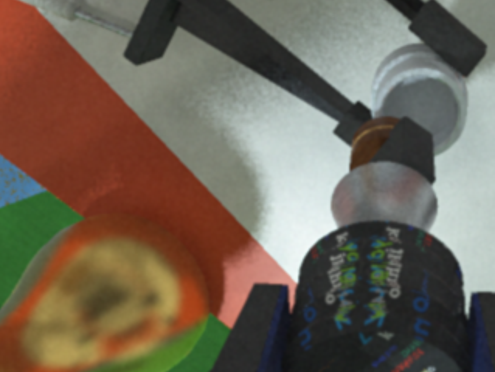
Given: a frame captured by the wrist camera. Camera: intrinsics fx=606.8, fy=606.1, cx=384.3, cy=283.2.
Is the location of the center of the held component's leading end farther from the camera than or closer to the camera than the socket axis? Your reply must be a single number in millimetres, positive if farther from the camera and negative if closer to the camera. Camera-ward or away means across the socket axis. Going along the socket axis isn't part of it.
9

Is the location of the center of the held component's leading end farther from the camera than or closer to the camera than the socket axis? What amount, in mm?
9 mm farther

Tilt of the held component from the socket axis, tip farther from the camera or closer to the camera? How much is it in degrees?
7° closer

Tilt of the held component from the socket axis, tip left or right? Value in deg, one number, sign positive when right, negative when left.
1
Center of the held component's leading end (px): [386, 146]
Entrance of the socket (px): [420, 115]
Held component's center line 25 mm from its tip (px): [384, 191]
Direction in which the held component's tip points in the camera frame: [0.03, -0.68, 0.73]
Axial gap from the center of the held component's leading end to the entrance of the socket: 4 mm
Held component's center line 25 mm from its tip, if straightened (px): [385, 181]
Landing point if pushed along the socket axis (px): [387, 142]
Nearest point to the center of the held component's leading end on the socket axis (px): [420, 119]
